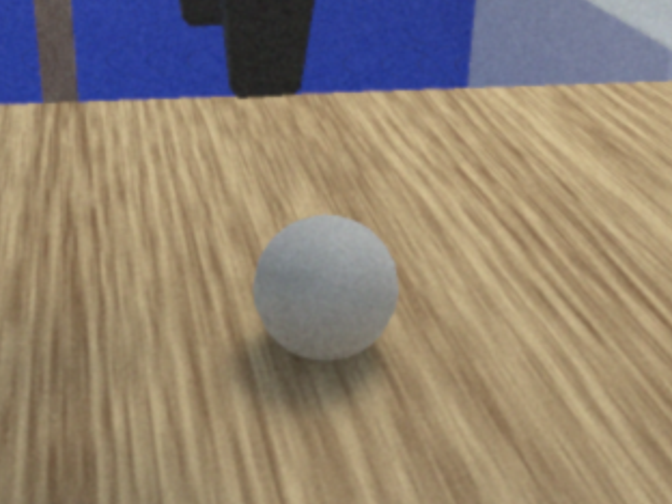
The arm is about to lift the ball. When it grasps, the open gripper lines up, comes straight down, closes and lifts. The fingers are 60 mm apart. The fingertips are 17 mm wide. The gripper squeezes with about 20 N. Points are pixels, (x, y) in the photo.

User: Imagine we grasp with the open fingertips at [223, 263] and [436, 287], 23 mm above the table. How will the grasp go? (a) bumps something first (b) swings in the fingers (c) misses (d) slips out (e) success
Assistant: e
